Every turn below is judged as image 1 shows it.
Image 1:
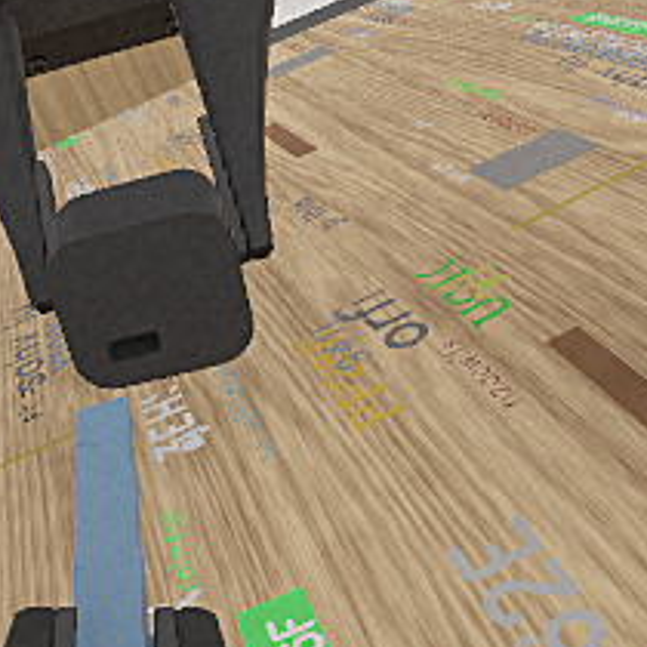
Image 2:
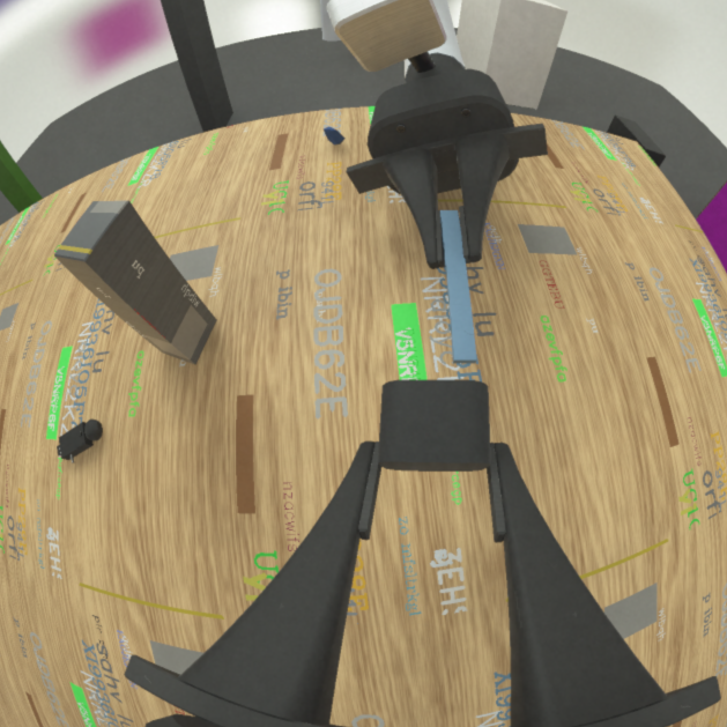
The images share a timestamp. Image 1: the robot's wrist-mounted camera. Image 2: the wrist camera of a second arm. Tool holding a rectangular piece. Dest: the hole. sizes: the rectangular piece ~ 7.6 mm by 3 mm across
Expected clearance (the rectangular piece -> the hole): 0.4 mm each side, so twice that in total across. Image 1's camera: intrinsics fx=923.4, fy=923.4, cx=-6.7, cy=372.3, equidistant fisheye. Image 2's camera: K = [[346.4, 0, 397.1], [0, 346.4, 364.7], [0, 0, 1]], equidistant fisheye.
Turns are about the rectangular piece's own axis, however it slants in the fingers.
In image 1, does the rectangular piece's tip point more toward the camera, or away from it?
away
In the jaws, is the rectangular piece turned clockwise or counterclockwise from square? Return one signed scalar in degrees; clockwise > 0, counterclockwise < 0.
-19
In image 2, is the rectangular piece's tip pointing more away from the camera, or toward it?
toward
